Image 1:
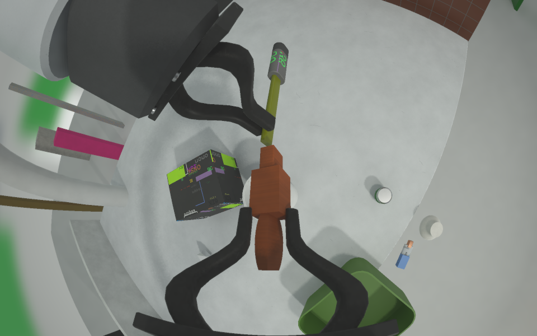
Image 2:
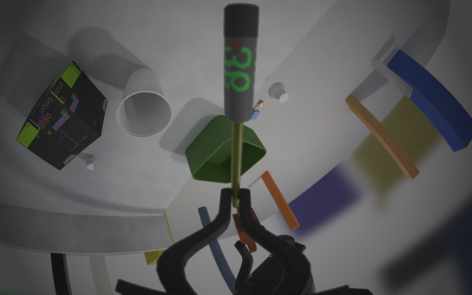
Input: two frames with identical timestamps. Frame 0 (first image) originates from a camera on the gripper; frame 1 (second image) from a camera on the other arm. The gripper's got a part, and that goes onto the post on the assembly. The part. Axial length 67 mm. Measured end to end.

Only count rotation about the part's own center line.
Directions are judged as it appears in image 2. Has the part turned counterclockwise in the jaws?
no
